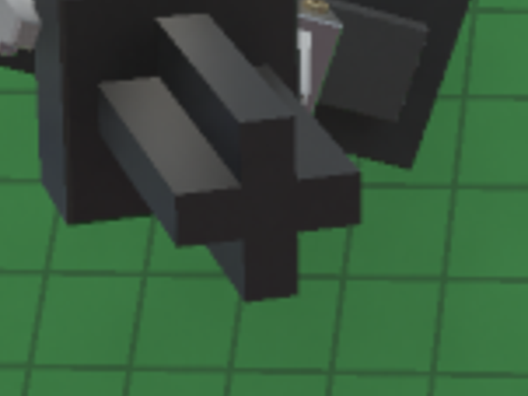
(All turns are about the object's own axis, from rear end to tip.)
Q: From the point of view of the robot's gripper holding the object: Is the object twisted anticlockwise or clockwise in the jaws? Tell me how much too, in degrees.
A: clockwise, 21 deg
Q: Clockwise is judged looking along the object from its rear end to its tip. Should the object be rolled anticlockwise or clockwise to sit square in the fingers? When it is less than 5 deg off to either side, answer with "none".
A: anticlockwise
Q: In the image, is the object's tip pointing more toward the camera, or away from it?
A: toward
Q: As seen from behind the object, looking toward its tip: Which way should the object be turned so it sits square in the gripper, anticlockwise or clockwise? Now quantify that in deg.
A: anticlockwise, 21 deg
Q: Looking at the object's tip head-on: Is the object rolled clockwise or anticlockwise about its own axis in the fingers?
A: anticlockwise
